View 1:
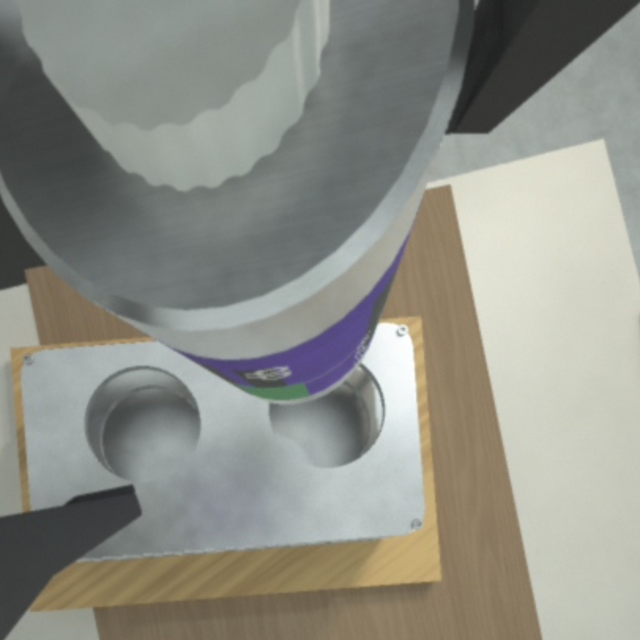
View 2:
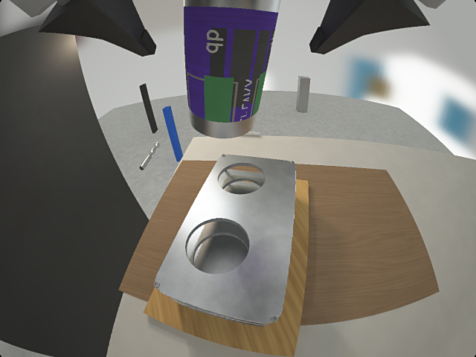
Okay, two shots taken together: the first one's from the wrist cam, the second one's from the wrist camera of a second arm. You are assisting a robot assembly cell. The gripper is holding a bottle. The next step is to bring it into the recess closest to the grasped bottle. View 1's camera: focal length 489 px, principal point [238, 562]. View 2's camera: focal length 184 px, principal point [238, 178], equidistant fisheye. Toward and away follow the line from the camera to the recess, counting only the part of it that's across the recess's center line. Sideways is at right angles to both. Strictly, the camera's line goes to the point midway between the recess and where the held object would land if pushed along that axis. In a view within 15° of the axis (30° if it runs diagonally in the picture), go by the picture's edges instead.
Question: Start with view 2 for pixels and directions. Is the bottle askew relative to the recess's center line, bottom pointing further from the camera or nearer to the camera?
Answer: Further
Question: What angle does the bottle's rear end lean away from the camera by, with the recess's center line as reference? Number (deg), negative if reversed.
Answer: -15
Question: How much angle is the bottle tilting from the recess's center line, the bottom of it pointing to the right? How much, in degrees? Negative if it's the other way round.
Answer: -8
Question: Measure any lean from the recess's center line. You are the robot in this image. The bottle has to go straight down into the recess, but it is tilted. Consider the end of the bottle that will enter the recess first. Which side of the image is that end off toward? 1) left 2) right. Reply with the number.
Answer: 1
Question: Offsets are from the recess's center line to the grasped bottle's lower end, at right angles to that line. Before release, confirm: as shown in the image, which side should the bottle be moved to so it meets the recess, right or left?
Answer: Right
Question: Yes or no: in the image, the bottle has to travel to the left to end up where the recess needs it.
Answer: No
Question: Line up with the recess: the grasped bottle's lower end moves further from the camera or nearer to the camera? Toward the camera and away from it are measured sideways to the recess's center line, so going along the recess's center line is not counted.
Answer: Further
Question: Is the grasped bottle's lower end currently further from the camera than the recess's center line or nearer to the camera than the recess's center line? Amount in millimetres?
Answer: 27.1 mm nearer
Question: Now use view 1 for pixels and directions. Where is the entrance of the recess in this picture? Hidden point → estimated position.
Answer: [327, 409]
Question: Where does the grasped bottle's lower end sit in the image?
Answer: [290, 315]
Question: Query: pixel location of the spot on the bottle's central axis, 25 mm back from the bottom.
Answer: [283, 294]
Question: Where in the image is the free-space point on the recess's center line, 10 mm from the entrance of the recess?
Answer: [330, 403]
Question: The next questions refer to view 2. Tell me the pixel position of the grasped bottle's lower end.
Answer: [222, 117]
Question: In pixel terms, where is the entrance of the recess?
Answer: [241, 176]
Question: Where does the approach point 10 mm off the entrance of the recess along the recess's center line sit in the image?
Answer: [241, 171]
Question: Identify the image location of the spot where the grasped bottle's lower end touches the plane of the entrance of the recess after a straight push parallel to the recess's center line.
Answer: [231, 192]
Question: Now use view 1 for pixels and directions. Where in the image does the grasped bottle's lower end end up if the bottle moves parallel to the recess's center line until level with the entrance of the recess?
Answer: [271, 403]
